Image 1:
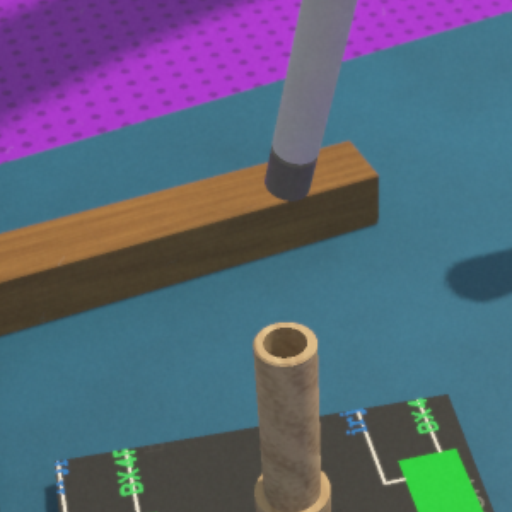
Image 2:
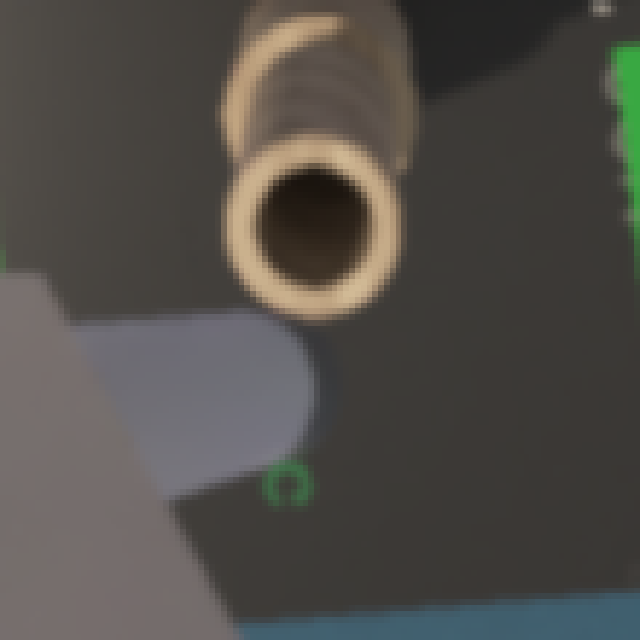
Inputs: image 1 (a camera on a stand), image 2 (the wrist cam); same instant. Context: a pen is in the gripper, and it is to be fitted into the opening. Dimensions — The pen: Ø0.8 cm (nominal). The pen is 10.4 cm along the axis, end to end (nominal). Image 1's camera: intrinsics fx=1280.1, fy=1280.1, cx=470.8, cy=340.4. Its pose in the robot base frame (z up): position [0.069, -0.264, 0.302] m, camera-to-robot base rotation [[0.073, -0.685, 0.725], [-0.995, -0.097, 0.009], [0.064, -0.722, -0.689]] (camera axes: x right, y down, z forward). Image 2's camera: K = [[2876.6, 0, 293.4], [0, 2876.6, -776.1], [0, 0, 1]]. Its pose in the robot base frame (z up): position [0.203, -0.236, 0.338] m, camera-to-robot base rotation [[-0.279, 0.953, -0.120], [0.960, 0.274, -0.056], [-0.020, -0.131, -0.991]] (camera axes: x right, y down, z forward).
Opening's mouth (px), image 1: (285, 342)
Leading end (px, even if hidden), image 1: (286, 187)
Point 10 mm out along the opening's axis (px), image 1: (283, 304)
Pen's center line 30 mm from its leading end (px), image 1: (315, 60)
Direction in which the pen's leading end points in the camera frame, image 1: [-0.26, 0.57, 0.78]
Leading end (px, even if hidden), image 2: (277, 383)
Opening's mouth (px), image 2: (314, 226)
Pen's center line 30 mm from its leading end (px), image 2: (160, 407)
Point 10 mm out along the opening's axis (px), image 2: (312, 258)
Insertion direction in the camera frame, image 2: [0.02, 0.13, 0.99]
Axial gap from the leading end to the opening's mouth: 36.2 mm
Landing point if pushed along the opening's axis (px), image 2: (290, 244)
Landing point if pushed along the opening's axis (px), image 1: (293, 337)

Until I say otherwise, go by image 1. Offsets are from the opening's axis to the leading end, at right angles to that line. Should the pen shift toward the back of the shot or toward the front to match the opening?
Toward the front

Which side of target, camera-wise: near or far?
Far.

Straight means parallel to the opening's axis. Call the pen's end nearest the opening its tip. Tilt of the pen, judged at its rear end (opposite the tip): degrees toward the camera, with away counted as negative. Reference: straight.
11.5°

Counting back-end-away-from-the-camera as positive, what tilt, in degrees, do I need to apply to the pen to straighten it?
11.5 degrees

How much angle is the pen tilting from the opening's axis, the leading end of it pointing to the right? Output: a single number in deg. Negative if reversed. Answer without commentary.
-10.2

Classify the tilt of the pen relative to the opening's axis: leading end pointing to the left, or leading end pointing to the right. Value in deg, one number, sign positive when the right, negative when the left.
-10.2

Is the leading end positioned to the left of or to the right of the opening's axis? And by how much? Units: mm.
Right, 1.6 mm

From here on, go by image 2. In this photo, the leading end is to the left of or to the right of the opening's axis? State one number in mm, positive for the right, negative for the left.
-1.6

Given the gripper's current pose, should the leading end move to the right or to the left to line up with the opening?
Right
